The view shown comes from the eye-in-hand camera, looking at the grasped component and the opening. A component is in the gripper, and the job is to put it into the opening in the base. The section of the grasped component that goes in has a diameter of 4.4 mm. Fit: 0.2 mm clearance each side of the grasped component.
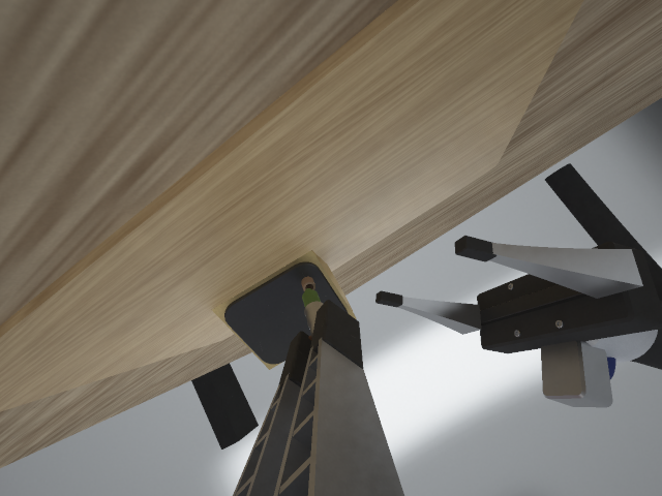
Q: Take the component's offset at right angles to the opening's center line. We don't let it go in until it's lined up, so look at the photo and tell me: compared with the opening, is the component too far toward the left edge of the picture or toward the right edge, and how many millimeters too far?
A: Toward the left edge, 1.2 mm
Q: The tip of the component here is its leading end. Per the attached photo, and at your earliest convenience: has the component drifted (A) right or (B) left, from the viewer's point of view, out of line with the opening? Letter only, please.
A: B
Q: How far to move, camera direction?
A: 1.3 mm toward the camera.
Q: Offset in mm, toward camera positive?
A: -1.3 mm
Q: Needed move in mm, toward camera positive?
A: 1.3 mm
